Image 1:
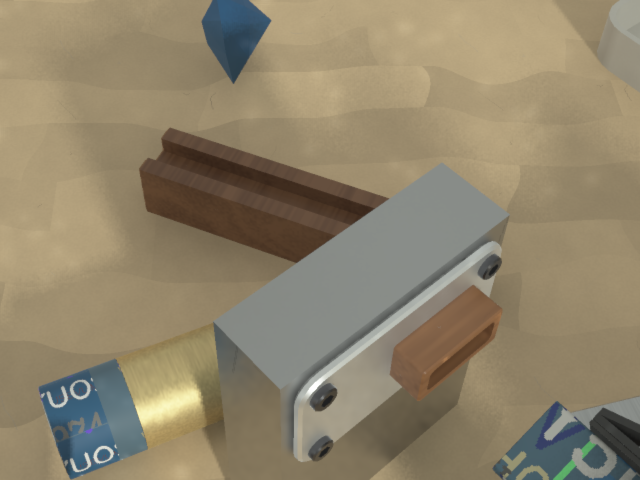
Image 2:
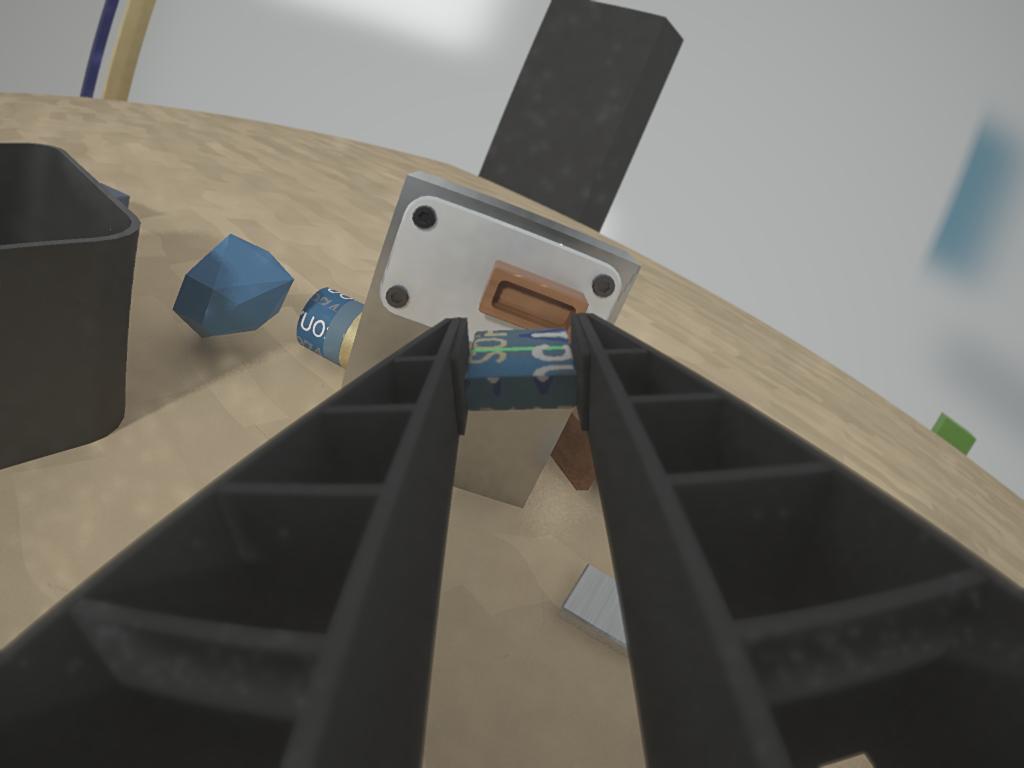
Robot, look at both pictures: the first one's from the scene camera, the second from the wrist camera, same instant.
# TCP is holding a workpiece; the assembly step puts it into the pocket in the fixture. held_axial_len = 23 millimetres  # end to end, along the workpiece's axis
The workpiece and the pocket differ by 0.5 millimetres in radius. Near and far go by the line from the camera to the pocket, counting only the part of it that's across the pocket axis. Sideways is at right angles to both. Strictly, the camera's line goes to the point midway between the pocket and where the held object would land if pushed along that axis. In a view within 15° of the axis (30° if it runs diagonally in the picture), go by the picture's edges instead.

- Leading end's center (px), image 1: x=525, y=436
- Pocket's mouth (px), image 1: x=461, y=355
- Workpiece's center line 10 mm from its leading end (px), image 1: x=562, y=470
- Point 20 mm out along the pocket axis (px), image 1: x=531, y=417
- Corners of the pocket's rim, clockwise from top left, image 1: x=430, y=373, x=495, y=319, x=490, y=338, x=426, y=392
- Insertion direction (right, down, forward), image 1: [-0.67, -0.59, 0.45]
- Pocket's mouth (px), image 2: x=533, y=307
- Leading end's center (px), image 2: x=521, y=344
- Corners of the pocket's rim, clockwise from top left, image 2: x=500, y=278, x=578, y=308, x=565, y=335, x=489, y=306
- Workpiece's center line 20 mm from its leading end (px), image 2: x=521, y=385
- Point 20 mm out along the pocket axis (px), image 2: x=537, y=334
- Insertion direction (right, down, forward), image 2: [0.00, -0.42, 0.91]
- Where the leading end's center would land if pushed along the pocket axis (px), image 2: x=519, y=313
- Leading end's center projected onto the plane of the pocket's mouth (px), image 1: x=451, y=369

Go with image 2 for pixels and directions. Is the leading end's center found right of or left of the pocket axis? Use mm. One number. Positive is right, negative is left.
-4

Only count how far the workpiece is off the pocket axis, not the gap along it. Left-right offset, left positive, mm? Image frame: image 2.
4 mm

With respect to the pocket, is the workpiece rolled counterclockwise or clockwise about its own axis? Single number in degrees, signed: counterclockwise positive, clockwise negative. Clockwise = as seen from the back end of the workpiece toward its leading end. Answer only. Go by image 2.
24

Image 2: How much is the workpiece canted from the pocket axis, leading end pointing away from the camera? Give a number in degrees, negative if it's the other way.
-1

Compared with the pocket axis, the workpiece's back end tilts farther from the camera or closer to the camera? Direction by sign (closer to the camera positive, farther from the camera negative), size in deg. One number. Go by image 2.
-1

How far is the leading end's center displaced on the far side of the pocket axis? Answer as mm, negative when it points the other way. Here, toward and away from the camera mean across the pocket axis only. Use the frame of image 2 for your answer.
1

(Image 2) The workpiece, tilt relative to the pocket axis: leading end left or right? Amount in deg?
Right, 1 degree

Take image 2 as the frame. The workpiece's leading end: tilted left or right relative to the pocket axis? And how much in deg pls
Right, 1 degree

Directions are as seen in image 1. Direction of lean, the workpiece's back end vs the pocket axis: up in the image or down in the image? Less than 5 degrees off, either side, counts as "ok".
ok
